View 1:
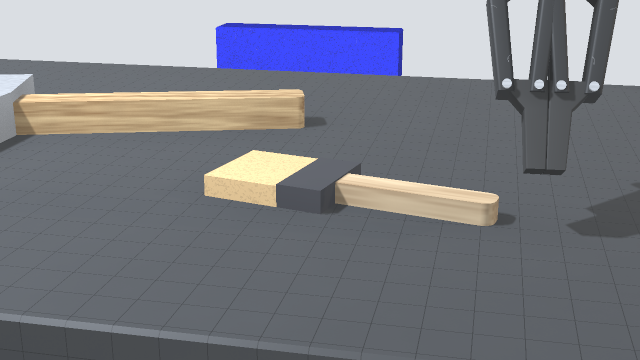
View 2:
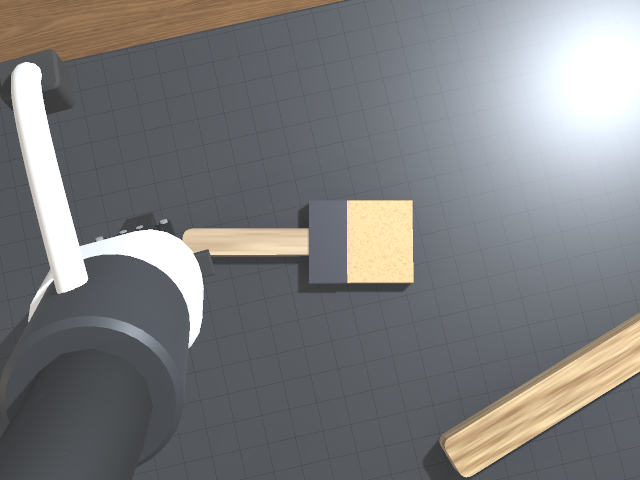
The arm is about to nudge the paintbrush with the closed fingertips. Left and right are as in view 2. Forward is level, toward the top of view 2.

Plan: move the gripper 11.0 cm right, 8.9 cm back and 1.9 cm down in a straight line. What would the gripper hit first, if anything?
Nothing
